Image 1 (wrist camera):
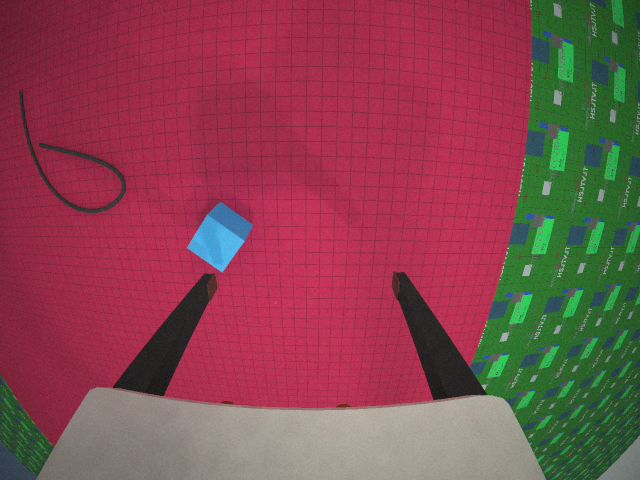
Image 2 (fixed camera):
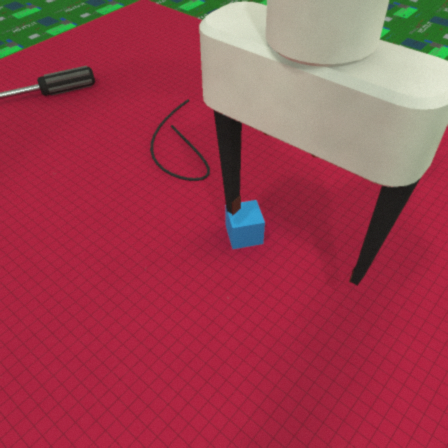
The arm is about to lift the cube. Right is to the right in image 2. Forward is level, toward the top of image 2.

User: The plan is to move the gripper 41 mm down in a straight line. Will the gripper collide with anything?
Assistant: Yes
